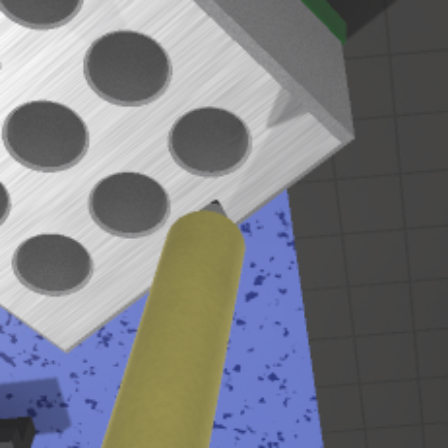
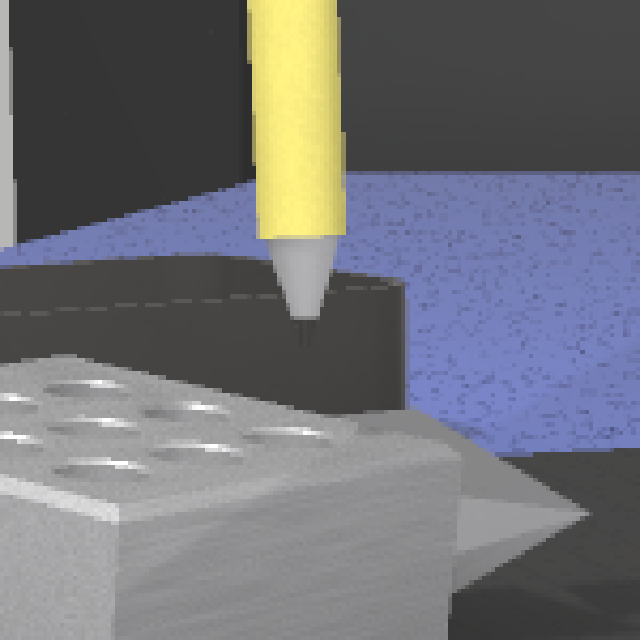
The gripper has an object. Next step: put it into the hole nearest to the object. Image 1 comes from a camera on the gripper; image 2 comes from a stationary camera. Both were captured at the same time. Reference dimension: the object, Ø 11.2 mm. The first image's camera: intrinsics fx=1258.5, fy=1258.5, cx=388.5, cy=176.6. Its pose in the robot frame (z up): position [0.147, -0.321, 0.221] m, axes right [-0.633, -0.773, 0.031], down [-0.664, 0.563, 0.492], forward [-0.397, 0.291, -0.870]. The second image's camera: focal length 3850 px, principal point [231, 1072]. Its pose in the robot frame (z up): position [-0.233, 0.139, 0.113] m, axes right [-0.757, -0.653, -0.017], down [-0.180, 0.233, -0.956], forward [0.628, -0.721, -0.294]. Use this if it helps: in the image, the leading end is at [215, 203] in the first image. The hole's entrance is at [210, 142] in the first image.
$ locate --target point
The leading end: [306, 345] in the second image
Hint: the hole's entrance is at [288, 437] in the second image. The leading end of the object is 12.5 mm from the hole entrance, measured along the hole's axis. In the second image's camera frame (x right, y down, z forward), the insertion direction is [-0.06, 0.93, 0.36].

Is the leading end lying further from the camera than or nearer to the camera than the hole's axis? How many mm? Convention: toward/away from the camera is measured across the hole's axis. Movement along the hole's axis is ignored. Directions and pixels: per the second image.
nearer, 2.6 mm
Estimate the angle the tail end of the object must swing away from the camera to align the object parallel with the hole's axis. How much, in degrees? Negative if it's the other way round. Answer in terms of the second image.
-8
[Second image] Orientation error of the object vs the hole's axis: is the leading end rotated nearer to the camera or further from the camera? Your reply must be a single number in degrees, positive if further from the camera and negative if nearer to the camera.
-8
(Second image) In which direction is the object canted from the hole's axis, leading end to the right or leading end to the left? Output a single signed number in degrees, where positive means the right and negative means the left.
+6
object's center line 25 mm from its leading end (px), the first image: [195, 286]
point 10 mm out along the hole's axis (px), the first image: [209, 178]
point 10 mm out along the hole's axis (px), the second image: [294, 360]
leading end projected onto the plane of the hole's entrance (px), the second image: [299, 442]
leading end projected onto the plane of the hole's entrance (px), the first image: [217, 157]
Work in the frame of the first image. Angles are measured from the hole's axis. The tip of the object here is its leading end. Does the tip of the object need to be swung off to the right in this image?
No.
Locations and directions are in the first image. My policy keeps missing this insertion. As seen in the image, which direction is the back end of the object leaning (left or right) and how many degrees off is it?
Left, 6 degrees
